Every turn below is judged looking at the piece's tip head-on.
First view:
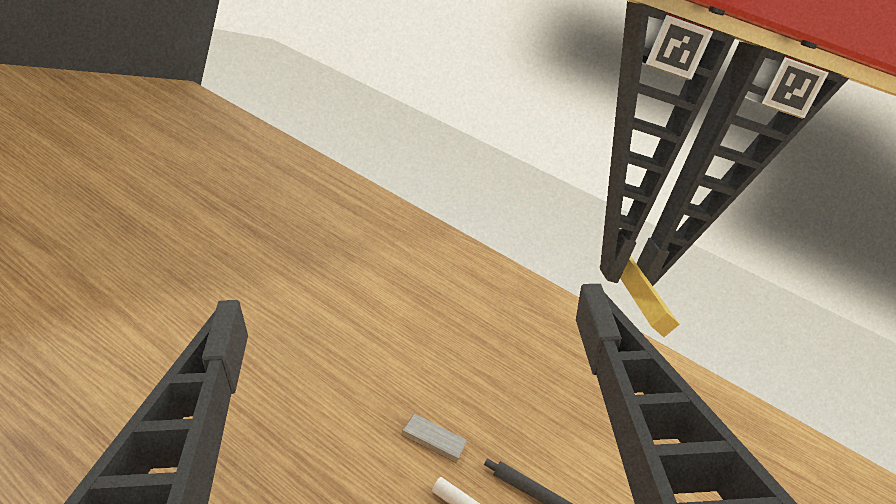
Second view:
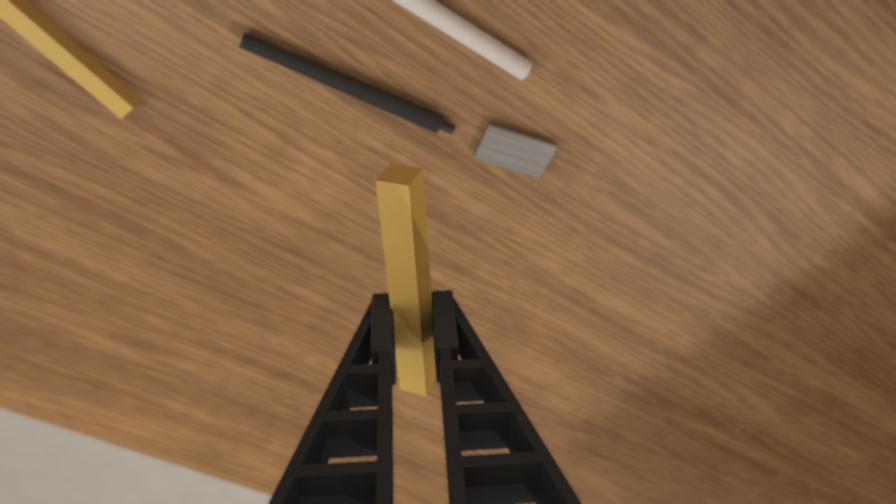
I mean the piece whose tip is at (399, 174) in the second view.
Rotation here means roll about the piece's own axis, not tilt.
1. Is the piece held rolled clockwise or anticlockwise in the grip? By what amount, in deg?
clockwise, 25°
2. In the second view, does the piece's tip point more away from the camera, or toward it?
toward
